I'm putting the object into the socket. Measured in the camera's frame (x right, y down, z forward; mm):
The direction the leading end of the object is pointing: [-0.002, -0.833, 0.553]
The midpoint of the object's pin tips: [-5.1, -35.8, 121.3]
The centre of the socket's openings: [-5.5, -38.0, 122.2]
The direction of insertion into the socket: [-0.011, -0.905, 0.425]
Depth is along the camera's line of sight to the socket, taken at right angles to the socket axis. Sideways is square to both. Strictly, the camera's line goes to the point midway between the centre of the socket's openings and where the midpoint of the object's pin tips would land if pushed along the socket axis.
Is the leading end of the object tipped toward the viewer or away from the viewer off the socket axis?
away
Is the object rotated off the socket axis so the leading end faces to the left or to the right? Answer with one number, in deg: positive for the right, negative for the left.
1
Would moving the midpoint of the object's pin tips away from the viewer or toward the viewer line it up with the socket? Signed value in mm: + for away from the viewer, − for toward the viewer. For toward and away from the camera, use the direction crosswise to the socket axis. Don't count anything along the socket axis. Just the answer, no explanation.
-0.1
